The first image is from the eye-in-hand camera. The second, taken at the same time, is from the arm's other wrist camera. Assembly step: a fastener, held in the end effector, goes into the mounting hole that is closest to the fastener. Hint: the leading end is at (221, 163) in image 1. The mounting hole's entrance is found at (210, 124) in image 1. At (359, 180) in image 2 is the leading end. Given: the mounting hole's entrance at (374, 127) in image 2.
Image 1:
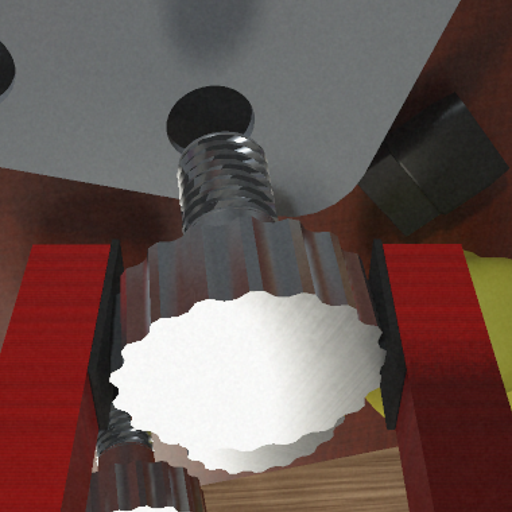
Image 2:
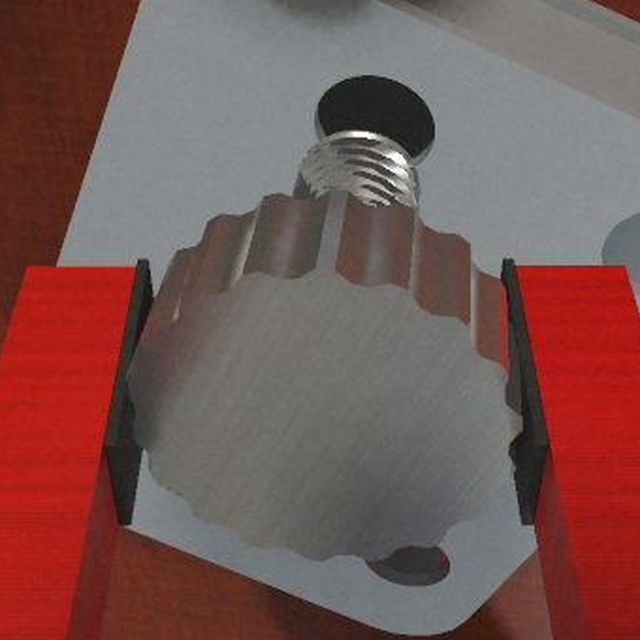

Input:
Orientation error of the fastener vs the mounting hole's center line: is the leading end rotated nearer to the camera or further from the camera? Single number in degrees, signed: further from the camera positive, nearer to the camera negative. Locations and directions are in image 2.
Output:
6.3
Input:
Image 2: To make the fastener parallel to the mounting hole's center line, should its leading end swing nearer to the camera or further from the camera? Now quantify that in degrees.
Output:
6.3° nearer
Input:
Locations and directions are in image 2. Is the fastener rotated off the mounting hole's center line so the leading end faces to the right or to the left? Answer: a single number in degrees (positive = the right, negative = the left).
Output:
-3.7
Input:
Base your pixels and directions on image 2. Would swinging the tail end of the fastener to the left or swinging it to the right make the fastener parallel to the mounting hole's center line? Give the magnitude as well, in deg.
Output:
3.7° left
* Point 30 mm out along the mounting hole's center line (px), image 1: (241, 227)
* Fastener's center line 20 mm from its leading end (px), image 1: (233, 247)
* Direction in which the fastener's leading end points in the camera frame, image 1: [-0.11, -0.70, 0.71]
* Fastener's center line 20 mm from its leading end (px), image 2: (344, 274)
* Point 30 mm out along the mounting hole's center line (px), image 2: (332, 274)
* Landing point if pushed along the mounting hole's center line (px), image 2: (374, 126)
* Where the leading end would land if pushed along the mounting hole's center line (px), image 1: (210, 125)
